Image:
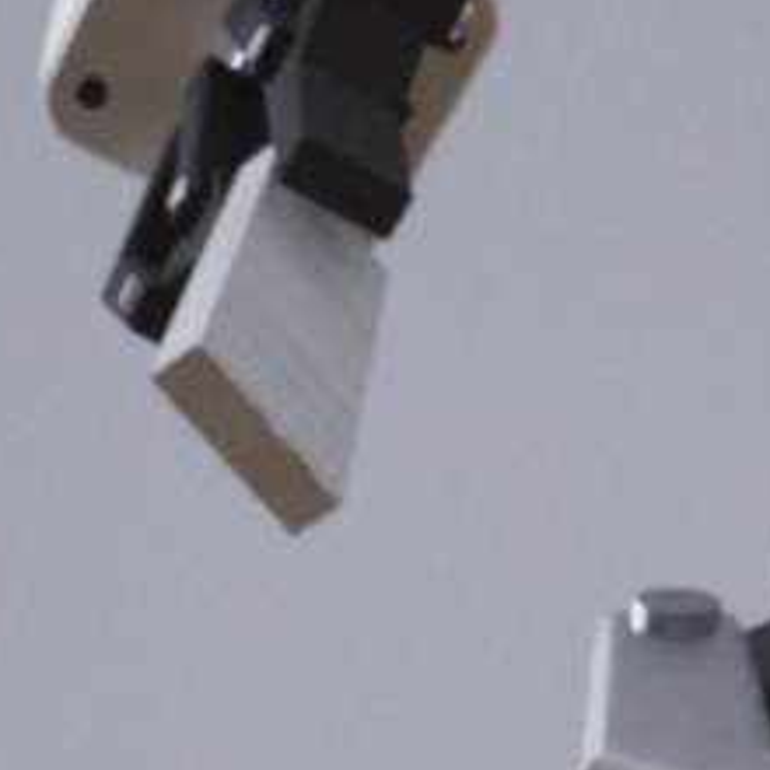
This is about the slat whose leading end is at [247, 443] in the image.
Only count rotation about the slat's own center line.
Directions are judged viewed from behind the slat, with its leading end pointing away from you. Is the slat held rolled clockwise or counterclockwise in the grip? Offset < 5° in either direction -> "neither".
counterclockwise
